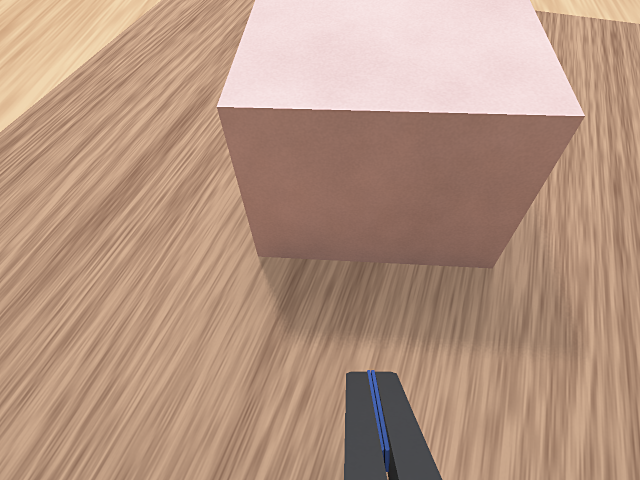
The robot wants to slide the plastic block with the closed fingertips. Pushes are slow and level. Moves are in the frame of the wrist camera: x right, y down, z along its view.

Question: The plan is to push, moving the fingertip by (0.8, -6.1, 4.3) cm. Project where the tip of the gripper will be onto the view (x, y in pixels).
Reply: (377, 173)

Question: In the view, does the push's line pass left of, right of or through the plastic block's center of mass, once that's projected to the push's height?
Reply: Through it

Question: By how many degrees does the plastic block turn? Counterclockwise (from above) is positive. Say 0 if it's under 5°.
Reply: 0
